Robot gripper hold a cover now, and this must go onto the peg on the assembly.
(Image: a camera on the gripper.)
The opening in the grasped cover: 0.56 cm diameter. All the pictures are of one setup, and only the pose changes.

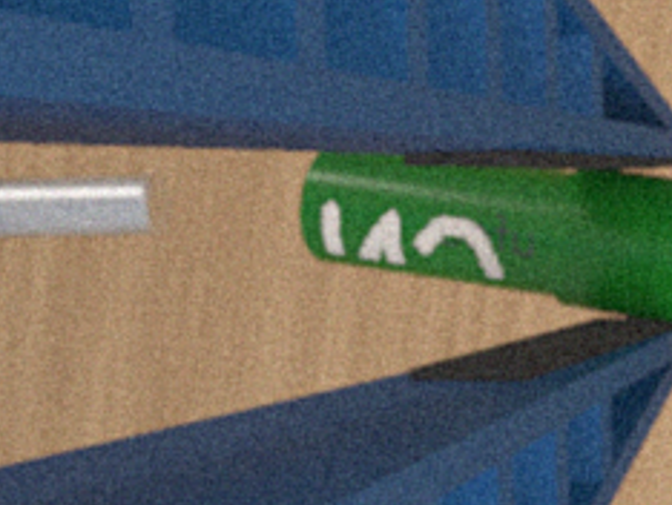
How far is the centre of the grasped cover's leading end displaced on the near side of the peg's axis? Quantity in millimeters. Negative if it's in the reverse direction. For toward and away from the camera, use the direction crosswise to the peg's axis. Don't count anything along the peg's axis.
2.1
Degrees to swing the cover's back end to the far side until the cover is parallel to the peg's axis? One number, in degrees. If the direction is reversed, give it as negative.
7
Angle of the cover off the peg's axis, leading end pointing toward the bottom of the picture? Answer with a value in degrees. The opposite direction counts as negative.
-9
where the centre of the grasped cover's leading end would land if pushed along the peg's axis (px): [148, 204]

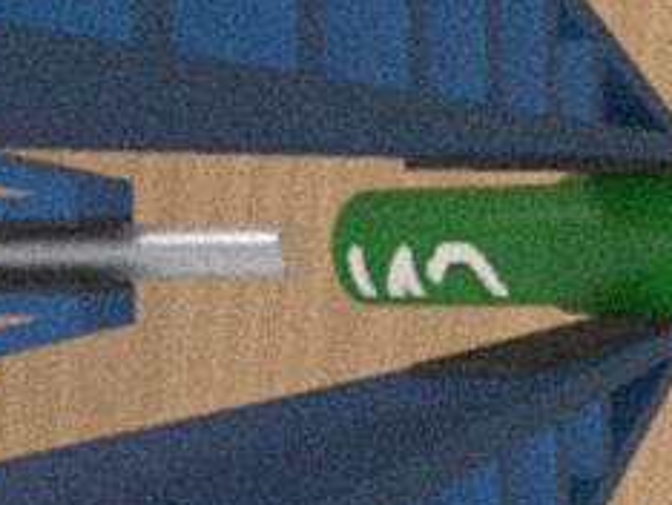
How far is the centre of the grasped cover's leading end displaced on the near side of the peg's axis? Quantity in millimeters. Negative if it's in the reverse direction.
1.4
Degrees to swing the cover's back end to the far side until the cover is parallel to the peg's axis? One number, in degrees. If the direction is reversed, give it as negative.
10
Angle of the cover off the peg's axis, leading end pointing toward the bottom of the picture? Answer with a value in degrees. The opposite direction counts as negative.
0
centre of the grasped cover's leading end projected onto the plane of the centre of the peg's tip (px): [286, 248]

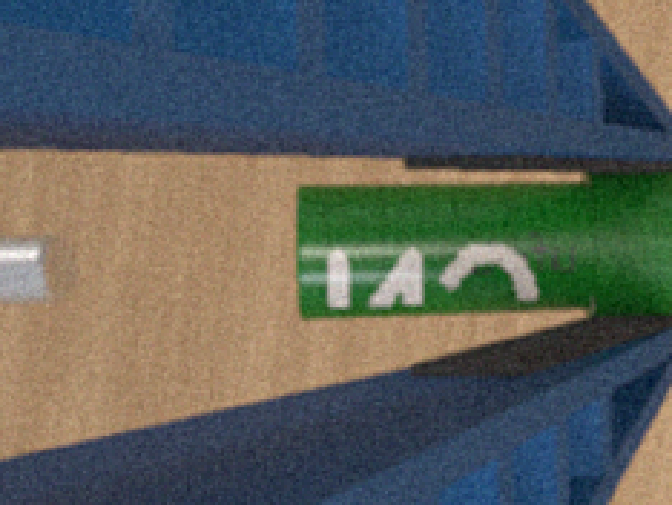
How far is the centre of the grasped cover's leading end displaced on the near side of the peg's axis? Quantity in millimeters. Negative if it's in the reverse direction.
-1.3
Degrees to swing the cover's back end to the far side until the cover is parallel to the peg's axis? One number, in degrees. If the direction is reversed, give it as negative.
-22
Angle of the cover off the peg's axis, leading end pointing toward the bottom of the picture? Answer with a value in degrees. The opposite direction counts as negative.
1
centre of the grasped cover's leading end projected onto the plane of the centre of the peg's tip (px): [70, 257]

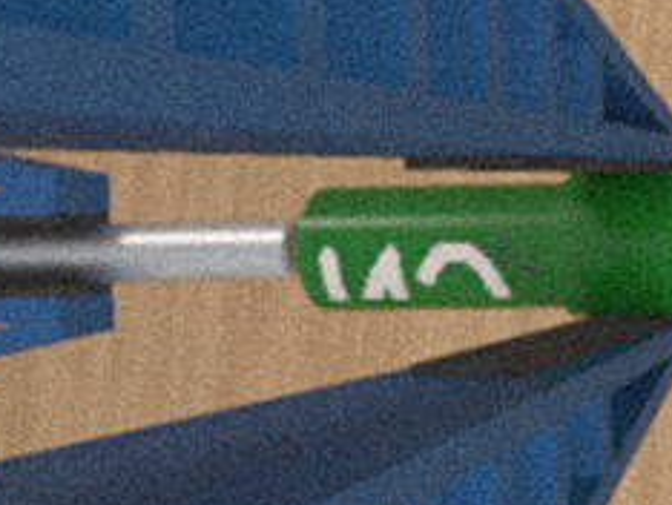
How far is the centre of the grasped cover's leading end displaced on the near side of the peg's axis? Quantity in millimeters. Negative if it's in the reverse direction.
0.0
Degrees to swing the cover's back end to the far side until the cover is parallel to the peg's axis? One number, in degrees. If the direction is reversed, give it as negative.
0
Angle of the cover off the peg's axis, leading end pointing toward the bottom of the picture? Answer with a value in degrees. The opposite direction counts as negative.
0
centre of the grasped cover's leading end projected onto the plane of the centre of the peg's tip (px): [300, 249]

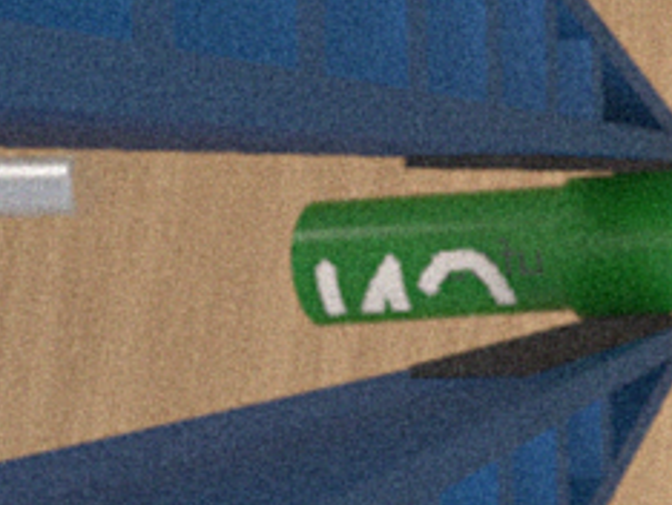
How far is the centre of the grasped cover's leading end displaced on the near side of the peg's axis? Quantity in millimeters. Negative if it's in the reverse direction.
0.1
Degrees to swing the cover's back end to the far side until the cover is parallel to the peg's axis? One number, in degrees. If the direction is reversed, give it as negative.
-1
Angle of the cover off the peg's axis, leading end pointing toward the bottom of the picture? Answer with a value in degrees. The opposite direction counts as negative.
3
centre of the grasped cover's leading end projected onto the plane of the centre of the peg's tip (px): [88, 267]

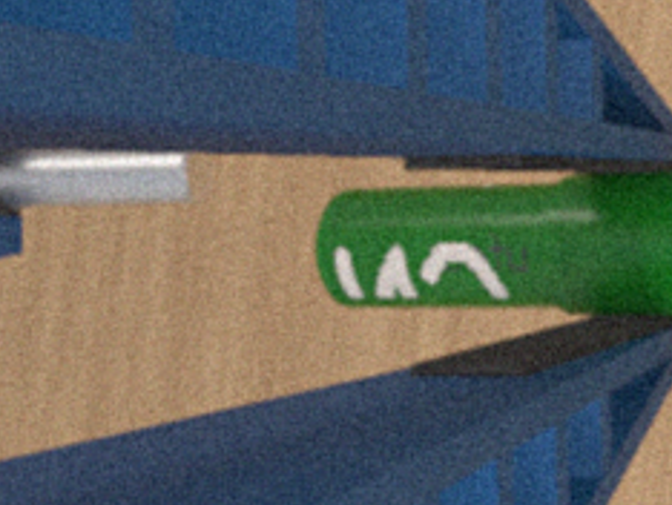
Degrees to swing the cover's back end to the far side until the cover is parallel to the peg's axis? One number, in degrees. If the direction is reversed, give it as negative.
11
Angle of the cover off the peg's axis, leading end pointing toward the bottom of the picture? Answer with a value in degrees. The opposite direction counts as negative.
0
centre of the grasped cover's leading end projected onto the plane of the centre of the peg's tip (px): [202, 251]

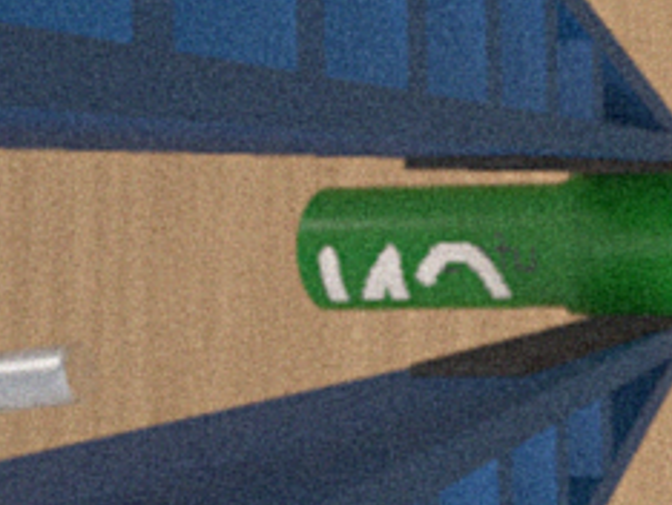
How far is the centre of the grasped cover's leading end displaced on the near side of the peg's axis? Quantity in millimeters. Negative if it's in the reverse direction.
-2.8
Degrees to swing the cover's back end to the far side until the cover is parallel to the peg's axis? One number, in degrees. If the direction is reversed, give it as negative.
0
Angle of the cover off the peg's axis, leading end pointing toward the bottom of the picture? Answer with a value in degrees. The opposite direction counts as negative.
-6
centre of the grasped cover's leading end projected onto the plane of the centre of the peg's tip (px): [92, 279]

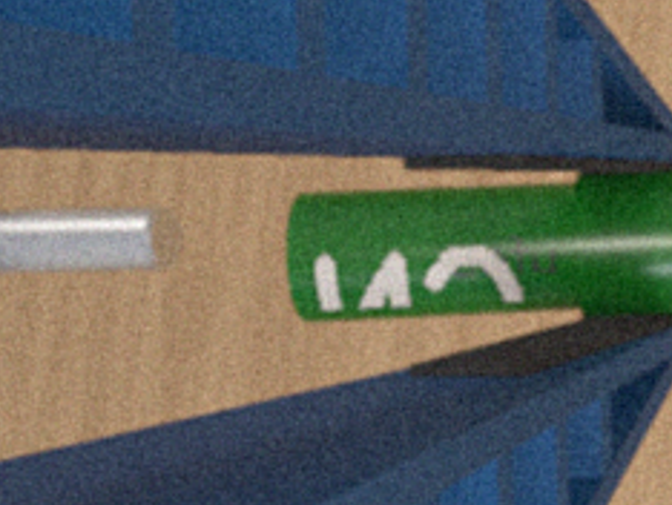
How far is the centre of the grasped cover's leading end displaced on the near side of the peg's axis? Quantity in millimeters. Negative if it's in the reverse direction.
-0.4
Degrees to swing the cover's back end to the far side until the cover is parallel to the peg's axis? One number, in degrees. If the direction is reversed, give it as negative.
-15
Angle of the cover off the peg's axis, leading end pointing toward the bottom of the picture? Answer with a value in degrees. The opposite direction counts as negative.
1
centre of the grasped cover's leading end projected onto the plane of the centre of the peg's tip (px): [170, 259]
